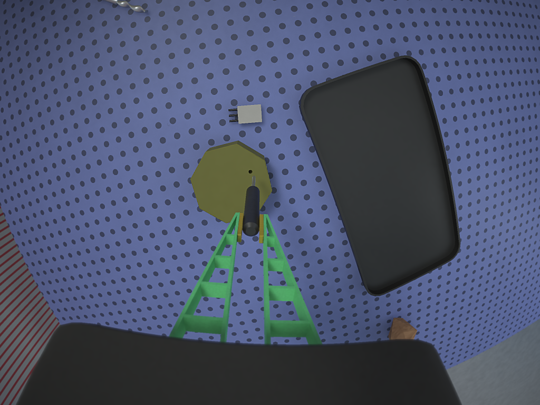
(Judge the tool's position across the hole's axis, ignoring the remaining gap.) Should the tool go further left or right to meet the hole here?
left
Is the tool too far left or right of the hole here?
right
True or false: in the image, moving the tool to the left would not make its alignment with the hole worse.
True
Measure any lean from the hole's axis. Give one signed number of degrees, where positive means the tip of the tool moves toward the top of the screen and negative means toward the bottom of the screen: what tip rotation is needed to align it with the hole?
-9
